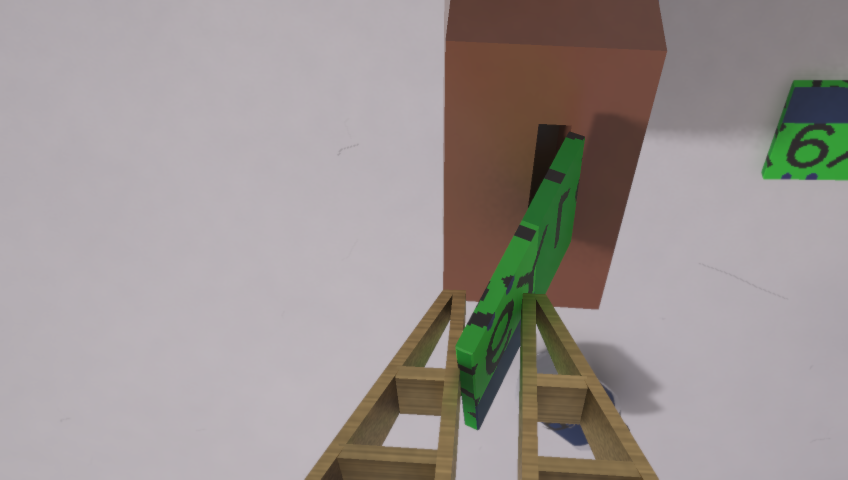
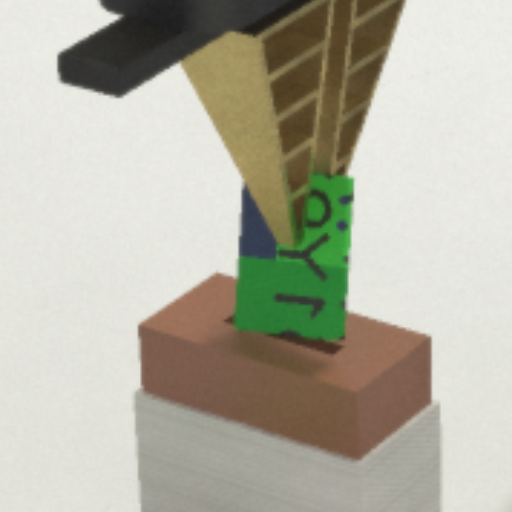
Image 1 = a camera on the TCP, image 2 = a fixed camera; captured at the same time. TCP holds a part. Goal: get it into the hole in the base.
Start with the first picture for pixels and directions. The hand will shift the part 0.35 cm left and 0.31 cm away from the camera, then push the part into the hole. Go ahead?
Not yet. Tilt the part's rear end 23° right and 7° toward the camera, pivoting on its leading end. Then make that move, and push it straight in.
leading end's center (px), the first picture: (570, 190)
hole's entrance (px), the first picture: (544, 195)
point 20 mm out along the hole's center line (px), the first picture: (545, 312)
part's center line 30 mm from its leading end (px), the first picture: (475, 379)
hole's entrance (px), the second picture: (283, 333)
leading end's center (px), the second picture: (288, 335)
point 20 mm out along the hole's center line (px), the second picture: (280, 243)
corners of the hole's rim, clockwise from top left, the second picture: (222, 321), (234, 312), (345, 346), (332, 355)
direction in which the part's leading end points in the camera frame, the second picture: [-0.07, 1.00, 0.05]
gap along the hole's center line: 0.22 cm
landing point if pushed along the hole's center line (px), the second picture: (289, 345)
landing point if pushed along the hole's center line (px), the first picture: (570, 178)

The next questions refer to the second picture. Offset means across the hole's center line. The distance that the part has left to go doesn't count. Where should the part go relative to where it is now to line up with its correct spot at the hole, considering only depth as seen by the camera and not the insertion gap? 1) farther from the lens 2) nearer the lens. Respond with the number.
1

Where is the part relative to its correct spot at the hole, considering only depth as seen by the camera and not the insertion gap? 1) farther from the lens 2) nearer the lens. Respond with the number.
2
